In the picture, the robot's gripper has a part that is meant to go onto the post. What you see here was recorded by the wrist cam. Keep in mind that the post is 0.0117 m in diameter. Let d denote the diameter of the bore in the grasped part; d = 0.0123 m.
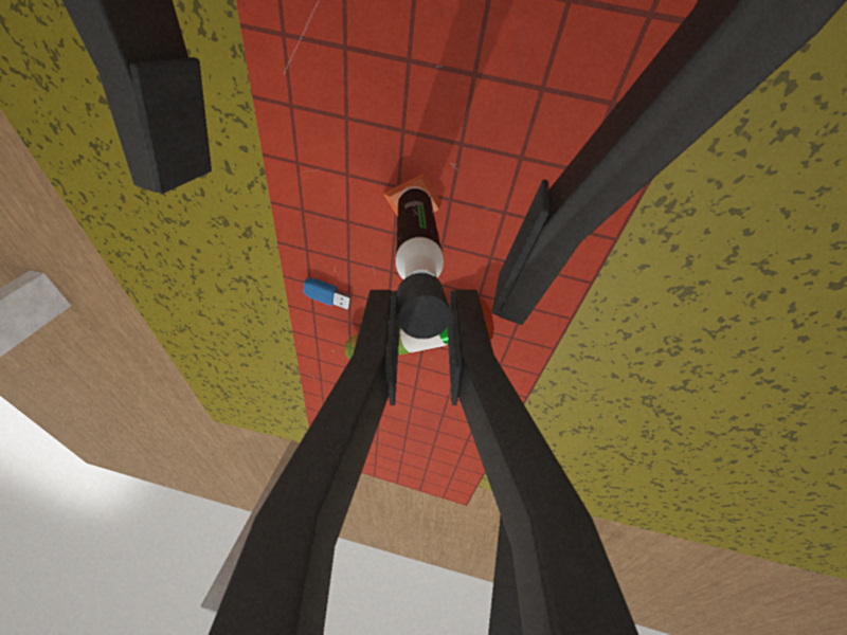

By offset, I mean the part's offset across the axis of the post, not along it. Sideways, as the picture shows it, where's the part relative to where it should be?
Too far left
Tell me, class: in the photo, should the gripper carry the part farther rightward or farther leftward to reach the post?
It should carry it farther rightward.
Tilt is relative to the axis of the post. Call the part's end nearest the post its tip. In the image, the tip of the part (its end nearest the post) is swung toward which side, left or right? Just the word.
left
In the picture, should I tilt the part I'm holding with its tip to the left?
No
